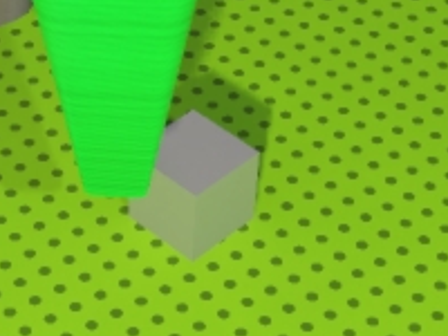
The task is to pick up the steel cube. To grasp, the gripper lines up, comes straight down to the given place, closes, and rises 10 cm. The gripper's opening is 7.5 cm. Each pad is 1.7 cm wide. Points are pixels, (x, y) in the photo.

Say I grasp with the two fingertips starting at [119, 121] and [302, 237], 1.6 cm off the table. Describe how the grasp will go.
It's held firmly, and lifts cleanly.
